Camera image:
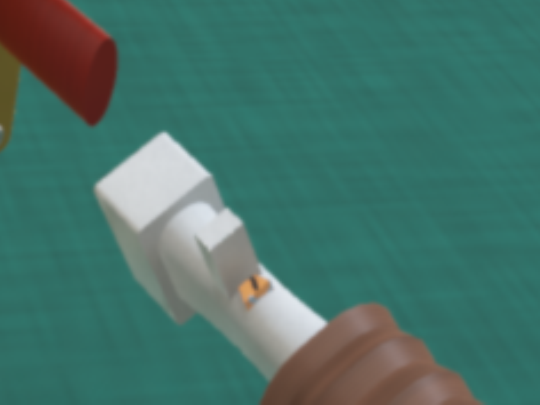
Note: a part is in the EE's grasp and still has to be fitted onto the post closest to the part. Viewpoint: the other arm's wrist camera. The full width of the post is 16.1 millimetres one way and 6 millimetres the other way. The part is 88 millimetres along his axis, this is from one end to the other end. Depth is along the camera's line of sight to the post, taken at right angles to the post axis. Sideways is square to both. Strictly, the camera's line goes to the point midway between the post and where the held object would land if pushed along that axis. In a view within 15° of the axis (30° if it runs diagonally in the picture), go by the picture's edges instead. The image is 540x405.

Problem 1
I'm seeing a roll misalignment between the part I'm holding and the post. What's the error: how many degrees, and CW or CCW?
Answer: 30° CCW

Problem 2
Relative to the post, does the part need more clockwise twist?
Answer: Yes.

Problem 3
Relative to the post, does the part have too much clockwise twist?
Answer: No.

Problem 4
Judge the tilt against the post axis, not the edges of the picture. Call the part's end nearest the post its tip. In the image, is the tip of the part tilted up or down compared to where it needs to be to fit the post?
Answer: up

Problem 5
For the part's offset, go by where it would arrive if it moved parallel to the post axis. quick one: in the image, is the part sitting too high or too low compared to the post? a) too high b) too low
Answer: b

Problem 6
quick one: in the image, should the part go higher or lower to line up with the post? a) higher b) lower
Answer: a
